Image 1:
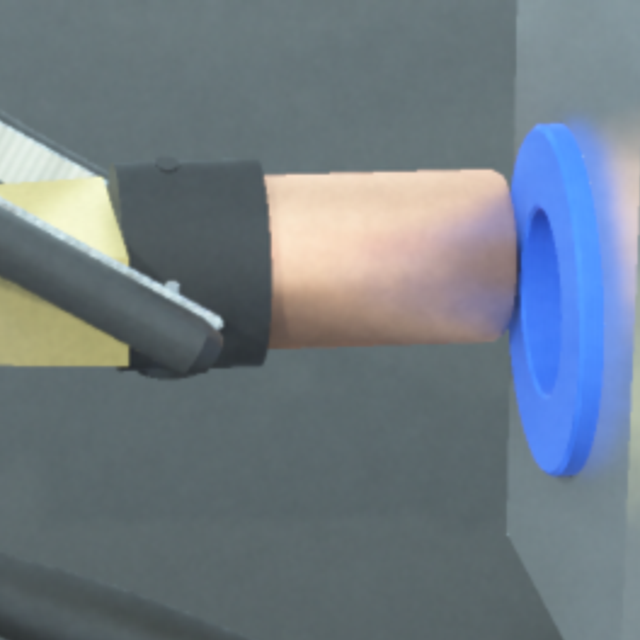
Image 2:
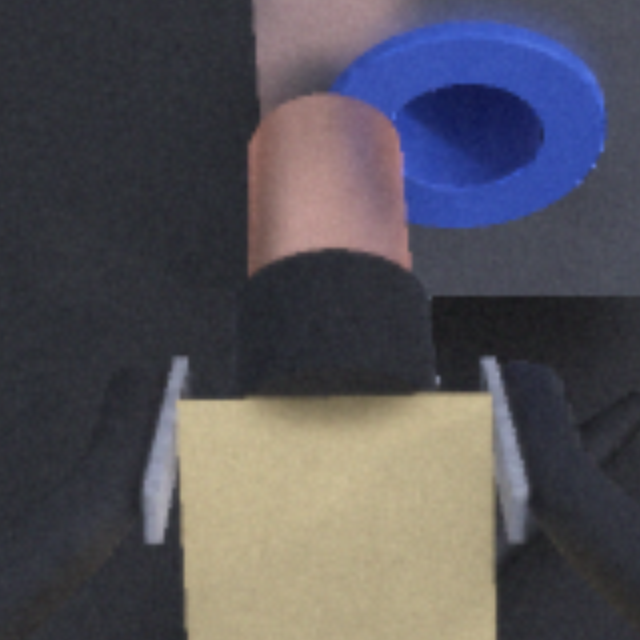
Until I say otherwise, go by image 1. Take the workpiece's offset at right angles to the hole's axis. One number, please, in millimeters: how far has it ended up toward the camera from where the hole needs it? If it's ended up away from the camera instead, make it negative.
-14 mm

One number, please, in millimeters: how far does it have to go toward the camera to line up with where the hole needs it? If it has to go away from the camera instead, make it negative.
+14 mm

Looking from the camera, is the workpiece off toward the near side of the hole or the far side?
Far side

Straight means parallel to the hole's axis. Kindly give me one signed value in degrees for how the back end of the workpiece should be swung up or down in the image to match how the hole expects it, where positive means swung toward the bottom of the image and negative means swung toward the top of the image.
+2°

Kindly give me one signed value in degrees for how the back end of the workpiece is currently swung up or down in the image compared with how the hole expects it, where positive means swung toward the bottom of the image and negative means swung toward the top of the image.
-2°

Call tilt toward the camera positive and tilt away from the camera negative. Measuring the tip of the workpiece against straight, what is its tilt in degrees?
-2°

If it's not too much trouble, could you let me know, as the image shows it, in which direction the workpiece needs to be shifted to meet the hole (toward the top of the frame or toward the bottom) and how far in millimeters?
Toward the bottom of the frame, 4 mm
